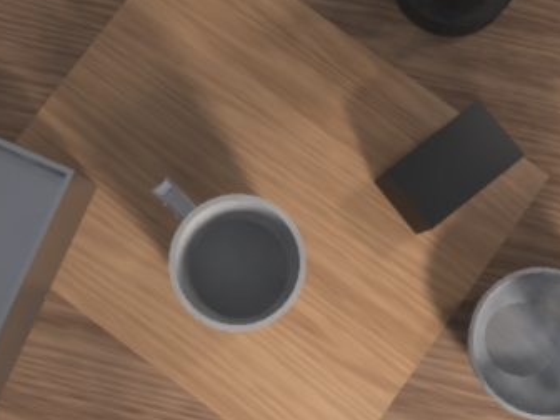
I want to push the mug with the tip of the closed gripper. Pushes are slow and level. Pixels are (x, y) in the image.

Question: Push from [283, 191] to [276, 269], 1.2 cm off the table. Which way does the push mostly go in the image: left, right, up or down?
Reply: down

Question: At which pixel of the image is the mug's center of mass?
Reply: [231, 259]

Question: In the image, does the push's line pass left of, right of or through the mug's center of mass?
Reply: Right of it

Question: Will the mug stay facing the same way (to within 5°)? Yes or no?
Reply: No
